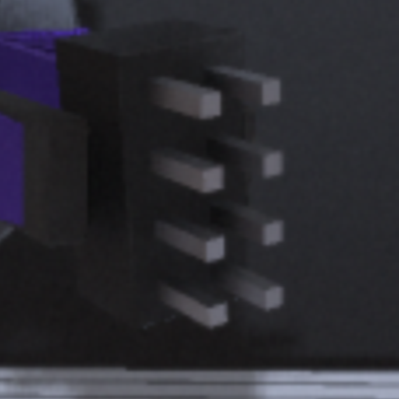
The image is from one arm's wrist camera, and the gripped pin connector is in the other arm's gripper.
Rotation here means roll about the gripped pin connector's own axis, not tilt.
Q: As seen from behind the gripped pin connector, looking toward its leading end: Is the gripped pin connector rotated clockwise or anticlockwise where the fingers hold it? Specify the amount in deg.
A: clockwise, 7°
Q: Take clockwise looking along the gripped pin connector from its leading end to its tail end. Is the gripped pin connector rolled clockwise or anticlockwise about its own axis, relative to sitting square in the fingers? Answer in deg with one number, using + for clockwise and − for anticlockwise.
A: -7
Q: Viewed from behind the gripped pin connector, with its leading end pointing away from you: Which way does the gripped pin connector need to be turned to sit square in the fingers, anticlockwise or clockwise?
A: anticlockwise
